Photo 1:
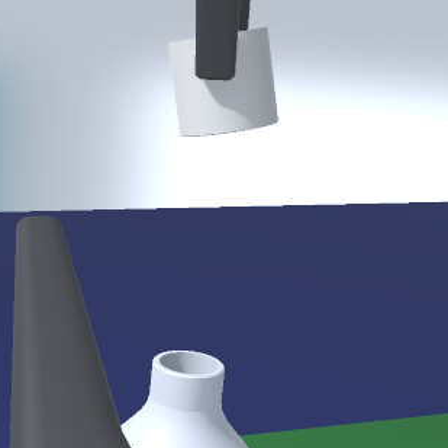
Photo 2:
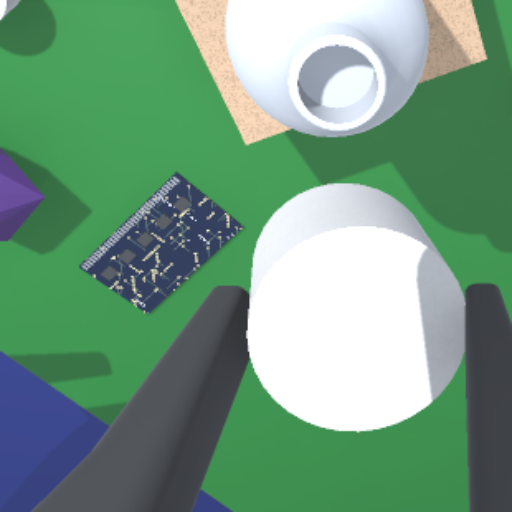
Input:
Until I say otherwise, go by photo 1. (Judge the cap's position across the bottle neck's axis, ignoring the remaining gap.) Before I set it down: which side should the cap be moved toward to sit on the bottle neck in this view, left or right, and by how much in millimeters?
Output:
Left, 5 millimeters
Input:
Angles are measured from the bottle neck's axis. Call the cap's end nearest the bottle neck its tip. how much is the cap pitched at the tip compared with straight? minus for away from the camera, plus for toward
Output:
+3°
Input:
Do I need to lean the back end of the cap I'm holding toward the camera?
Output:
Yes.
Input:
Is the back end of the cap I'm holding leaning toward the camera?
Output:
No.
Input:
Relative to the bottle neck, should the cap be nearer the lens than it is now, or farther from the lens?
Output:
Farther
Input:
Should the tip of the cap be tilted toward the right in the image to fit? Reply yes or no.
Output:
no
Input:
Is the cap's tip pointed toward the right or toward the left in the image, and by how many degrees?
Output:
Toward the right, 13°
